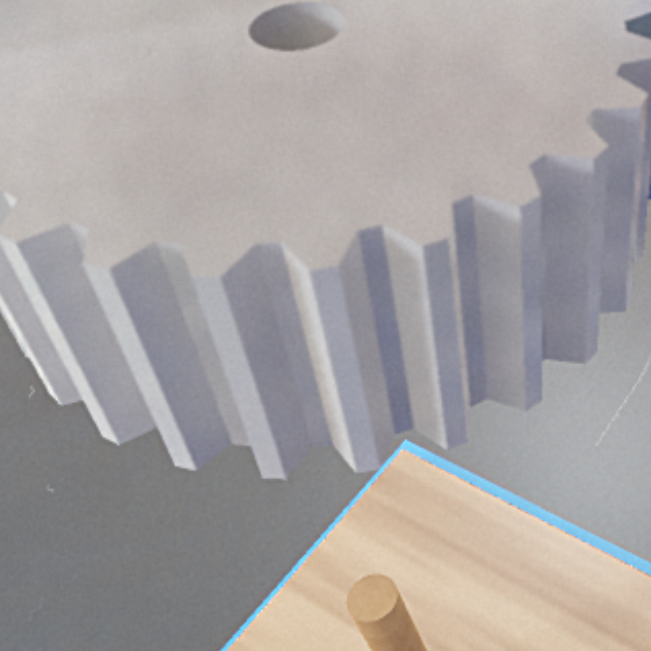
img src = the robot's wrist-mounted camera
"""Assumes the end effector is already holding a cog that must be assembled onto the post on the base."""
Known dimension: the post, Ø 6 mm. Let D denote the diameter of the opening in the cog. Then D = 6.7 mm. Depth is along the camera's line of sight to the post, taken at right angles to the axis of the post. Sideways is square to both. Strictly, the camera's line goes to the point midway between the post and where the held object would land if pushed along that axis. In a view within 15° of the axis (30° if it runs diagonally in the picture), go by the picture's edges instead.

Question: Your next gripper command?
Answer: Tilt the cog's top 7° to the left and 3° further from the camera, pivoting on its lower end. Move the cog 11 mm to the left and 4 mm nearer to the camera. Then slide it straight on.
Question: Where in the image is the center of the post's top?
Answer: (371, 597)
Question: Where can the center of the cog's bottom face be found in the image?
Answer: (336, 225)
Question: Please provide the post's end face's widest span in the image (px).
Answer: 54 px
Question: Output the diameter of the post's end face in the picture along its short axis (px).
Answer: 44 px
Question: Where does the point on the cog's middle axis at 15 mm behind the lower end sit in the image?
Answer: (305, 69)
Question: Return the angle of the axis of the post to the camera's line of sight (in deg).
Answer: 33°
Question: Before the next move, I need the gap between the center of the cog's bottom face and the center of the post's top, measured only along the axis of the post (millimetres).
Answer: 48 mm
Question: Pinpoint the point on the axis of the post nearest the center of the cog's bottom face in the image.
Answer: (217, 303)
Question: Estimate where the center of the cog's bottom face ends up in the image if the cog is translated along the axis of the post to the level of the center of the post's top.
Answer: (450, 529)
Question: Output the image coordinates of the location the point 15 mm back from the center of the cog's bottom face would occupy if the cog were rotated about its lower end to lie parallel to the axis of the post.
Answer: (278, 70)
